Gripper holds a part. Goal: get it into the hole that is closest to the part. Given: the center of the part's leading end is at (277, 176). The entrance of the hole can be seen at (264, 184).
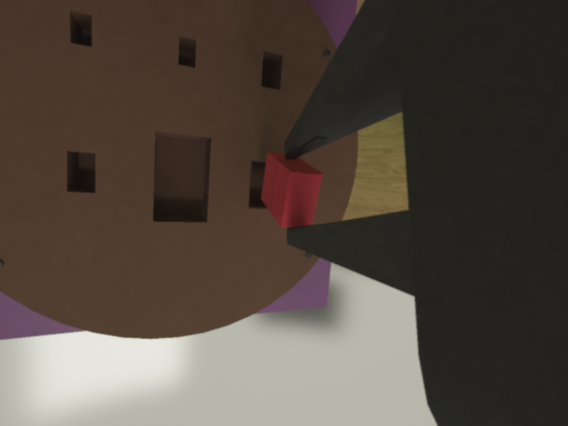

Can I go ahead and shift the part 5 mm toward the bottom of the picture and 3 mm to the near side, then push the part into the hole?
Not yet. Tilt the part's back end 16° toward the top of the picture, pivoting on its leading end. Then make that move, and guide it straight in.

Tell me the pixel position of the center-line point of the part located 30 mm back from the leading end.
(298, 197)

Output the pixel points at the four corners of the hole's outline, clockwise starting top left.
(252, 159), (278, 162), (275, 207), (249, 207)

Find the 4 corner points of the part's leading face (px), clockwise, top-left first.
(267, 151), (294, 154), (286, 199), (260, 198)

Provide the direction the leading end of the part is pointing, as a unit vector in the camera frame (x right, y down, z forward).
[-0.32, -0.40, 0.86]

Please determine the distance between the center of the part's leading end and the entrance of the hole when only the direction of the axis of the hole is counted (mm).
11 mm

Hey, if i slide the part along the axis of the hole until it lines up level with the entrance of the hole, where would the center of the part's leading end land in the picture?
(270, 176)
